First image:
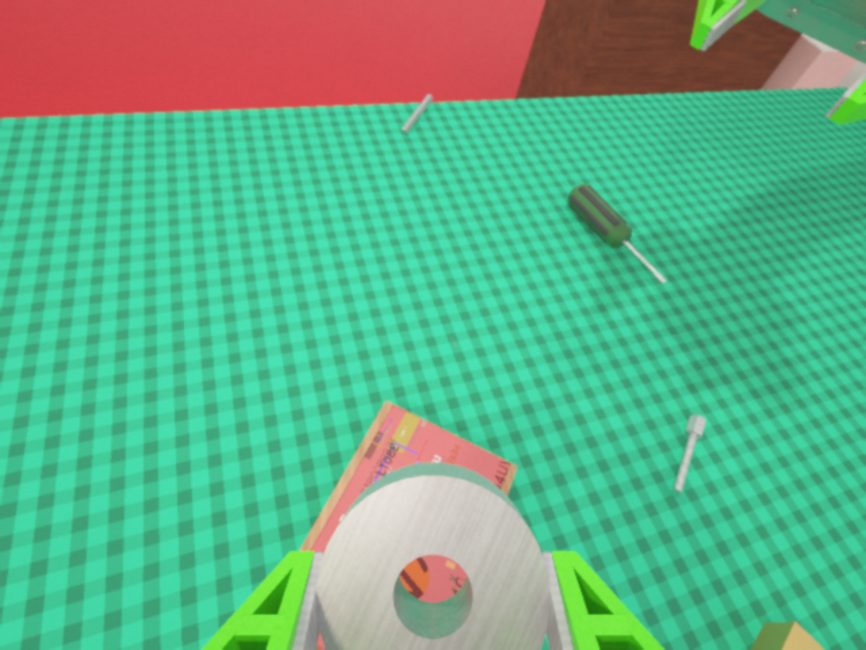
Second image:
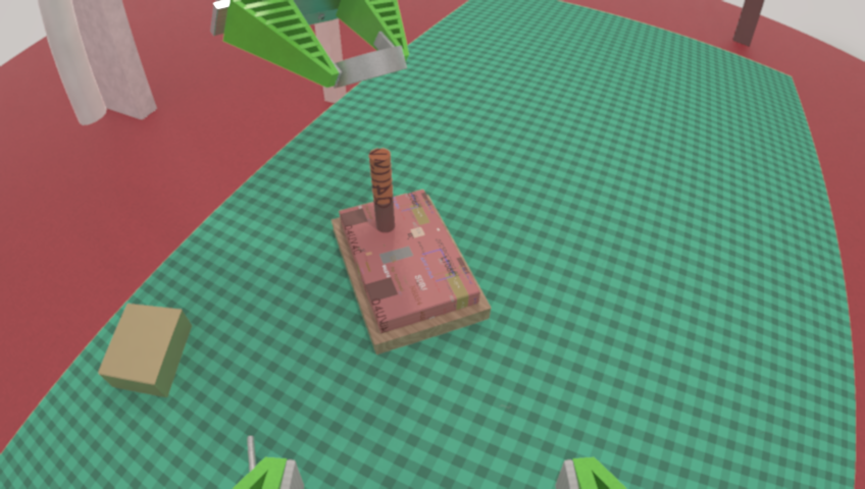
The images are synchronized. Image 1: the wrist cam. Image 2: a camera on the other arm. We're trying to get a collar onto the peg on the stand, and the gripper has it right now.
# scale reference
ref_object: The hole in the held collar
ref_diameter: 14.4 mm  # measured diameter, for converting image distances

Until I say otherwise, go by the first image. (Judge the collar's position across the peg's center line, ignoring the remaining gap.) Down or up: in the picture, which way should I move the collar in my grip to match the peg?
up
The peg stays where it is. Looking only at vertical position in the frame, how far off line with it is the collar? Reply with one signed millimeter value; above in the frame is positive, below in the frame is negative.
-3.3 mm
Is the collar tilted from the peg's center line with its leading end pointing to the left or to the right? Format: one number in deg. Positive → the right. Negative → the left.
+7.7
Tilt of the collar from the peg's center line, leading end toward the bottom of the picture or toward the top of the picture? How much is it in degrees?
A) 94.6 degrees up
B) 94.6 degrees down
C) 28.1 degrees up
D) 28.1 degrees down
C
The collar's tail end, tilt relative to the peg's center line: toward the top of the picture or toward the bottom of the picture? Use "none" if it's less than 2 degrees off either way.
Down
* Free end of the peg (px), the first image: (407, 576)
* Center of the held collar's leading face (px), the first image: (433, 566)
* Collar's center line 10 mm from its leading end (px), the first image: (433, 587)
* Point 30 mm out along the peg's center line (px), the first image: (420, 563)
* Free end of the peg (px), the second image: (379, 154)
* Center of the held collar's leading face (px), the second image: (370, 78)
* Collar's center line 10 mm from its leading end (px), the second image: (365, 61)
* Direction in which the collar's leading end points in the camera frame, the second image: [0.24, 0.90, 0.36]
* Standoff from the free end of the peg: 52.5 mm
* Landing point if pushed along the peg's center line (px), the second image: (376, 152)
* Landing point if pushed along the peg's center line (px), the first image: (406, 588)
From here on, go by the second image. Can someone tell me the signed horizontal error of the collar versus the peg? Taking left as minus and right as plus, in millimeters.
-1.8 mm
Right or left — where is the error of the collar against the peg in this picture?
Left
